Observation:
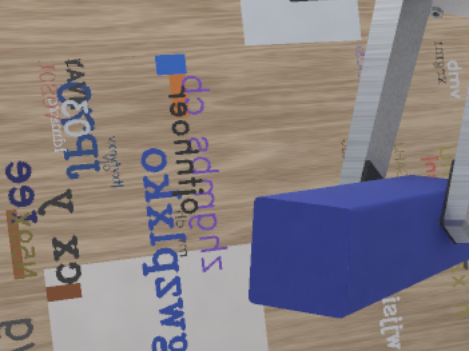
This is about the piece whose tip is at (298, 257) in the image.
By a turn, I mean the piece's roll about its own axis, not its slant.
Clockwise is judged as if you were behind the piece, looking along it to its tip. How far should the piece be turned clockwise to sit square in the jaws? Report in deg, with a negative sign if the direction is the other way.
6
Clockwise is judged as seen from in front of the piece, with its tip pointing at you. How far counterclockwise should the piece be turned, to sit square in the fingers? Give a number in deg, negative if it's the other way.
6
